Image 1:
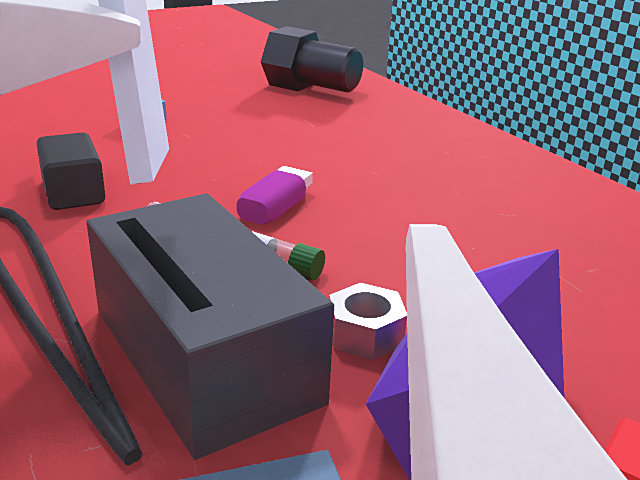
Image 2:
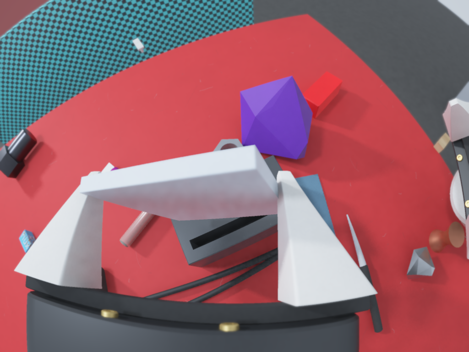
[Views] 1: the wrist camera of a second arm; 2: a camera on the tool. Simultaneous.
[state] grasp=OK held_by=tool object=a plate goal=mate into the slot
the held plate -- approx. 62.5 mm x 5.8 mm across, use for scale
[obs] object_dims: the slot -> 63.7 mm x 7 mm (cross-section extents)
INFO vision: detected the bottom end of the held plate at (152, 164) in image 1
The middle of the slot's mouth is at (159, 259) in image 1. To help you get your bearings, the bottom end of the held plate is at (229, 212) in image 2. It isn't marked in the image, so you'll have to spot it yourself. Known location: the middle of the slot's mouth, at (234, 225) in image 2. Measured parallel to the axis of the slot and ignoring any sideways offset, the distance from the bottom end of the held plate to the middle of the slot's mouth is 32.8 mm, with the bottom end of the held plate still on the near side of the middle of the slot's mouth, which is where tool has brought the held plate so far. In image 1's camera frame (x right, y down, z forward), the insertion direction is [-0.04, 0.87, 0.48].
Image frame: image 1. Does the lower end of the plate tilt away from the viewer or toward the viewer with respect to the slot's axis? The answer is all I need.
toward
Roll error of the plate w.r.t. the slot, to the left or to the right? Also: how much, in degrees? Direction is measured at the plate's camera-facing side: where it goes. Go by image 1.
24.7° left
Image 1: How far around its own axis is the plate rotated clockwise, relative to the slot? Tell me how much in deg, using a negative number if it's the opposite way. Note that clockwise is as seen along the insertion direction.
+24.7
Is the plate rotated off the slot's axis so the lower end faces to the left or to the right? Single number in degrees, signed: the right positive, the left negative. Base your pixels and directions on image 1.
+4.7
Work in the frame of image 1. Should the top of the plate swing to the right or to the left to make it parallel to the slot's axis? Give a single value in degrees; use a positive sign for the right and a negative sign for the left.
+4.7
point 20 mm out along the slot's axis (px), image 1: (155, 203)
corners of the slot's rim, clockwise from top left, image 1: (115, 221), (134, 217), (213, 305), (190, 312)
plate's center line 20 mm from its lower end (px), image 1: (141, 96)
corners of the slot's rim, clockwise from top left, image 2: (189, 240), (274, 200), (279, 209), (193, 249)
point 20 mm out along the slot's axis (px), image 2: (231, 218)
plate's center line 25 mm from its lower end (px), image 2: (210, 203)
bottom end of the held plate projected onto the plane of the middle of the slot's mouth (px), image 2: (234, 225)
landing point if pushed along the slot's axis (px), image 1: (160, 259)
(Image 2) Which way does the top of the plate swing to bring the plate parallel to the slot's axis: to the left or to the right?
right
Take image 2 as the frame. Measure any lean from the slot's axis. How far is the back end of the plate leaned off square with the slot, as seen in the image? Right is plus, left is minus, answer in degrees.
-14.2°
